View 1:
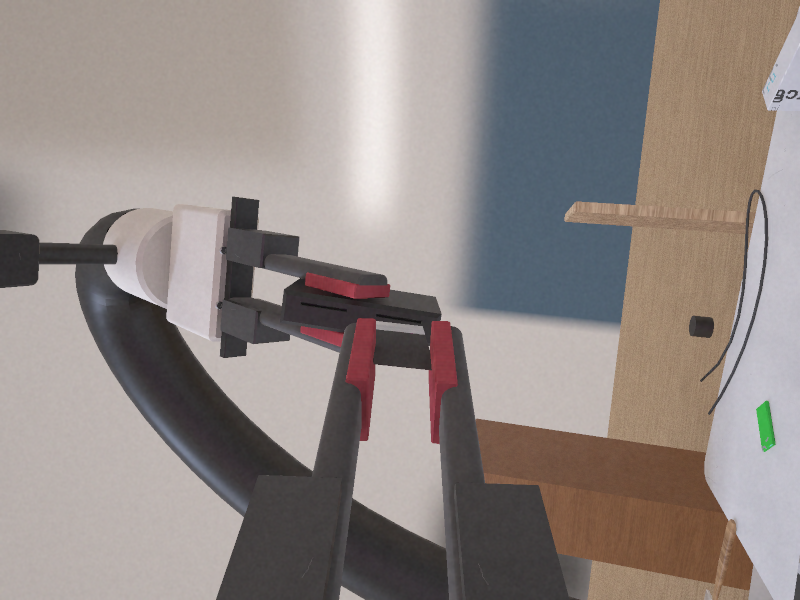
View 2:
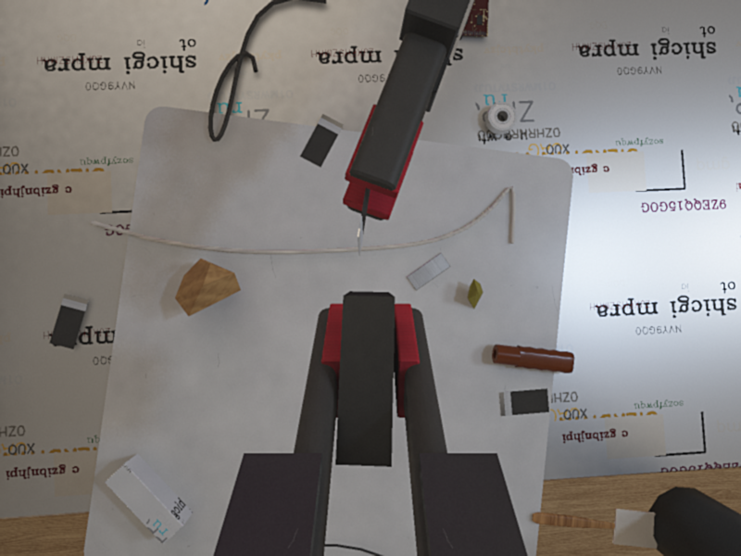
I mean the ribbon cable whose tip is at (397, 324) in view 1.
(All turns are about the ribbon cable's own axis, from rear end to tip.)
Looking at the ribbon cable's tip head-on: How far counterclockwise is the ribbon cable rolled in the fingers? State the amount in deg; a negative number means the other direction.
+6.3
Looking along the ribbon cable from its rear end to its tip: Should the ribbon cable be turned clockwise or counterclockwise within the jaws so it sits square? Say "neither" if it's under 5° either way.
counterclockwise
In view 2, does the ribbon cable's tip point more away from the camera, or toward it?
toward
